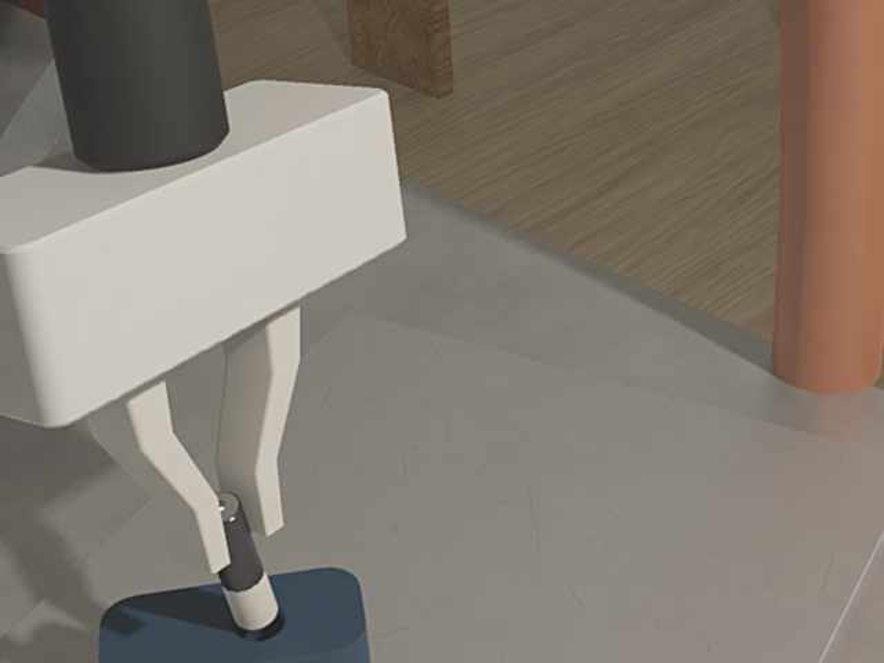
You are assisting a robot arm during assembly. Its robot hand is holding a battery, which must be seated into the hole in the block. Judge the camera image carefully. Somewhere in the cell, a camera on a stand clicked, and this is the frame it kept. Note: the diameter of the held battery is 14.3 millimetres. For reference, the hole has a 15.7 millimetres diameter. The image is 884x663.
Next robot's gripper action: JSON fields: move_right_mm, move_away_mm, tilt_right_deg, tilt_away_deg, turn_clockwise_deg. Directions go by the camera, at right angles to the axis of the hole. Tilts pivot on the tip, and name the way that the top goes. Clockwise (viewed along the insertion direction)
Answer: {"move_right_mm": 0.3, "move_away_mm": 0.0, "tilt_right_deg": 7, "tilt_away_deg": 5, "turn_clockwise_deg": 0}
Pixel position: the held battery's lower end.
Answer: (256, 612)
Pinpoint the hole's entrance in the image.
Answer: (258, 622)
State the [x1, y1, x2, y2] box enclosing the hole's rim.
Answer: [234, 605, 282, 639]
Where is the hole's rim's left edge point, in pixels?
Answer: (234, 626)
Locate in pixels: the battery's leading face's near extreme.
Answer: (259, 629)
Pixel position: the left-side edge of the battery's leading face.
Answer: (234, 618)
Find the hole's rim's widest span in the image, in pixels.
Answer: 49
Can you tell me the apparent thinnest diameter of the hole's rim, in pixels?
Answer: 33
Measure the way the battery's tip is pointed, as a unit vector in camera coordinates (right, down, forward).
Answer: [0.16, 0.75, 0.64]
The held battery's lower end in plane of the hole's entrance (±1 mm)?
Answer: no
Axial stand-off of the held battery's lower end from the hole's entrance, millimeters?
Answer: 4 mm
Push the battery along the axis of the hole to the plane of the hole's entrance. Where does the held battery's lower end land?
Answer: (257, 622)
